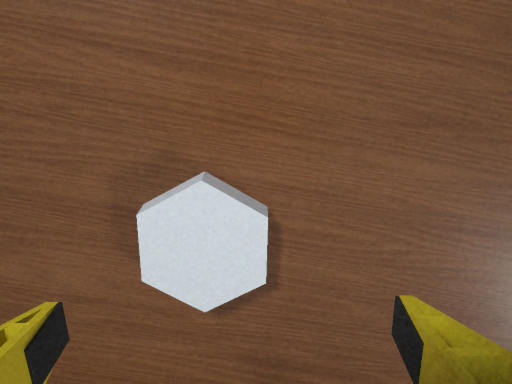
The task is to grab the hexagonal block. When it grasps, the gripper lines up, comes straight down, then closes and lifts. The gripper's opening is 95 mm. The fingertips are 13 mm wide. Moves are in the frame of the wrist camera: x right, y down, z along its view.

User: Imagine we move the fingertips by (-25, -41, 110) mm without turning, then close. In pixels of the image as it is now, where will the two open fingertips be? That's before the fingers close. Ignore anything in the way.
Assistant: (107, 185) and (283, 181)

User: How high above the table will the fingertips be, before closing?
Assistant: 7 mm

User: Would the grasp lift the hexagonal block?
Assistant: No.
